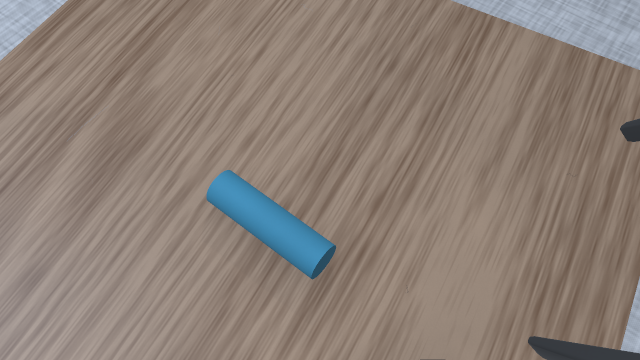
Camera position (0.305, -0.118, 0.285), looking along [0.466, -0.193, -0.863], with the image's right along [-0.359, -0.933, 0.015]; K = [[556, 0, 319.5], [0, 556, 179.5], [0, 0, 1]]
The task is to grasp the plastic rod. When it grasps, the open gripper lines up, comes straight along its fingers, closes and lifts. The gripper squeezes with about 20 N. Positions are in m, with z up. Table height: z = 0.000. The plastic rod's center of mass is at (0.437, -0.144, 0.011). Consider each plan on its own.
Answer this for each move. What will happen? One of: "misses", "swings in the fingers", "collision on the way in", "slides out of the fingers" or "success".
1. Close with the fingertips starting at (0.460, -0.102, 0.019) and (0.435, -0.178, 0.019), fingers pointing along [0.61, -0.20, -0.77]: slides out of the fingers
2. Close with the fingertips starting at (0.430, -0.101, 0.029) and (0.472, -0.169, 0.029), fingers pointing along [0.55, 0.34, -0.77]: misses
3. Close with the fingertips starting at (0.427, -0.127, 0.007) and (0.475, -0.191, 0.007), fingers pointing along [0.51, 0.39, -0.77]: success
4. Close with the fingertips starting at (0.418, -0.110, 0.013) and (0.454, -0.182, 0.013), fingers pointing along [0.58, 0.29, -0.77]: success
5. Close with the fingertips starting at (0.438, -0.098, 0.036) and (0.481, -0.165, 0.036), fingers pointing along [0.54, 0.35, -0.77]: misses
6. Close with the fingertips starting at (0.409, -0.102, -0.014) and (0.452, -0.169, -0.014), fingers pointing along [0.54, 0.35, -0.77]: collision on the way in
